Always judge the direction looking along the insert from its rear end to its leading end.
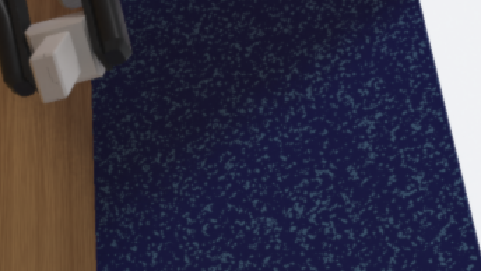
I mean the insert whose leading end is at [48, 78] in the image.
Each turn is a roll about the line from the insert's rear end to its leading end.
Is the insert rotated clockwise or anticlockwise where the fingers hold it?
Anticlockwise
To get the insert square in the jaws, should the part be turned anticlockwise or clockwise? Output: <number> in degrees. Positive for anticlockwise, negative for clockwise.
-4
